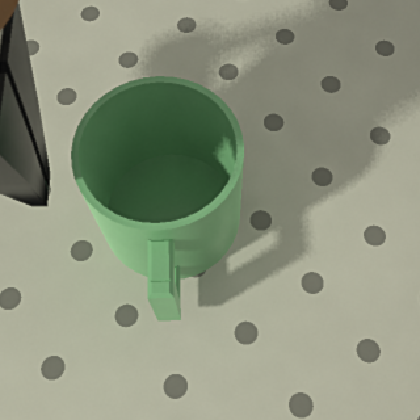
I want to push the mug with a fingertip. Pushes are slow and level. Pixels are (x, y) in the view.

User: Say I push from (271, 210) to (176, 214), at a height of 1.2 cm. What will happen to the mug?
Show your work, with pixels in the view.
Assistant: In the view, it goes mostly left.
The center of mass is at (166, 200). Projected to the push's height, it's at (169, 215).
The push's line passes through the center of mass.
Pushing left, through the center of mass, slides it with almost no turn.
Answer: It slides along with almost no turn.
